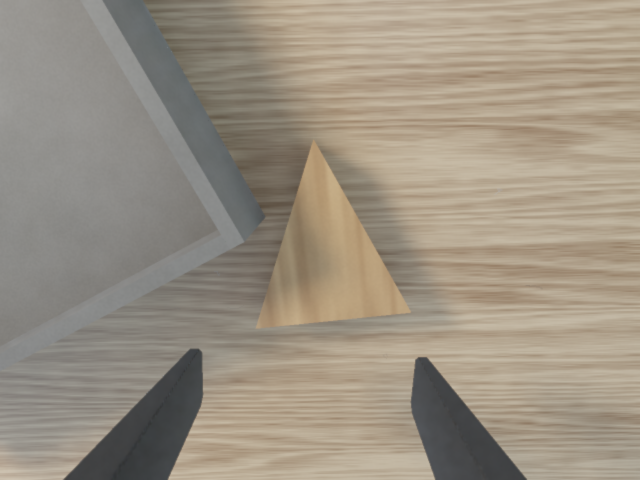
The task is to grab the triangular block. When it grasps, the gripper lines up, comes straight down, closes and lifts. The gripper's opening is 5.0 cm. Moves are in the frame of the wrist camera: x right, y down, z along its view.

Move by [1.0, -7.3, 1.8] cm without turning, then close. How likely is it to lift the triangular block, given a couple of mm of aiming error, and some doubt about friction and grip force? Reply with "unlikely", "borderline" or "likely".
unlikely

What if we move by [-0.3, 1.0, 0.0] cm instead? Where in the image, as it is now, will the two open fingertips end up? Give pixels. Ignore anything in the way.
[190, 417] and [400, 424]

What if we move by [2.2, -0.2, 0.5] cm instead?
[296, 359] and [494, 367]

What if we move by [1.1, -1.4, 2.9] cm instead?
[267, 296] and [425, 302]
